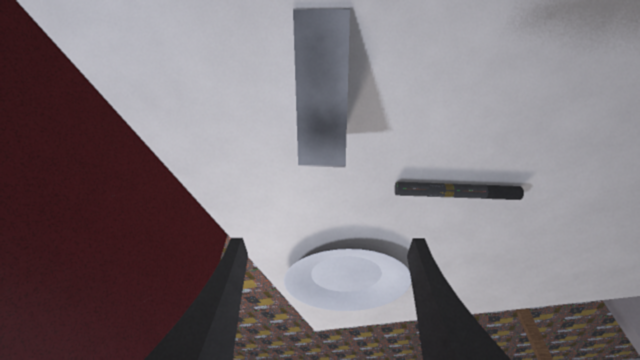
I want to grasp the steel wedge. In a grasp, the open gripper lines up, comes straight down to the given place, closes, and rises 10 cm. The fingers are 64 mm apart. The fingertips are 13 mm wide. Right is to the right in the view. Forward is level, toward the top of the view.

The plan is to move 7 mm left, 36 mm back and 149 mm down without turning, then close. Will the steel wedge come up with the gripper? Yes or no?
Yes
